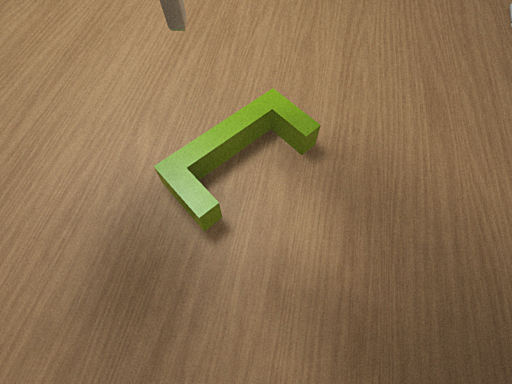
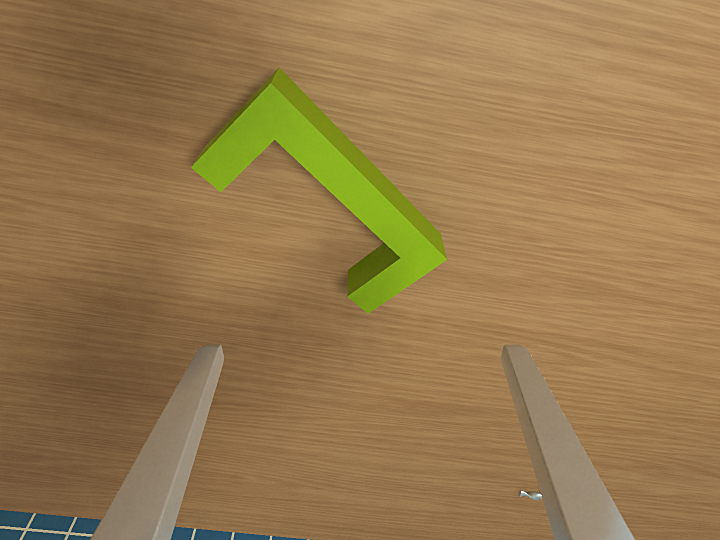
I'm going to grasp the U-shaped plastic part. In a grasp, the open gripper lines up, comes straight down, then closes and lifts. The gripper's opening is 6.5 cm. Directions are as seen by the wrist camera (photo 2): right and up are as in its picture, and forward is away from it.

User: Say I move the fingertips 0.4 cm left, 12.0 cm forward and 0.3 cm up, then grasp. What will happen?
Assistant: It slips out as the fingers close.
